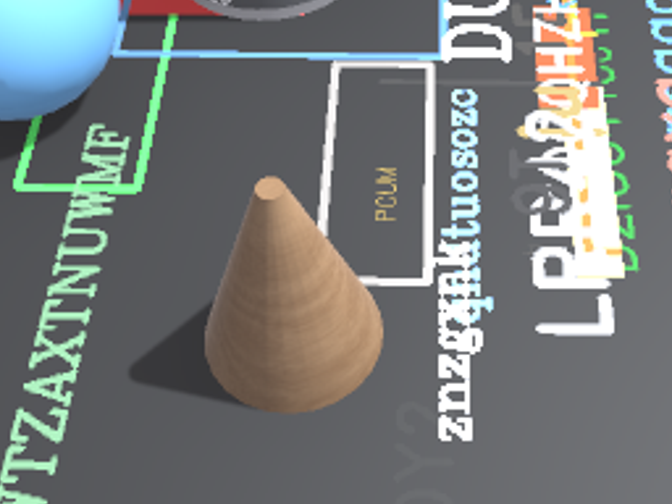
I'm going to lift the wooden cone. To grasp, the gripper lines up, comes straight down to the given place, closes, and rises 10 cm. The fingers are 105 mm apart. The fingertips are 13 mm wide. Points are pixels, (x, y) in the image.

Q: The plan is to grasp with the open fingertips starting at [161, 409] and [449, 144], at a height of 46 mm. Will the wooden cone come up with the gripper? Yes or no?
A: No
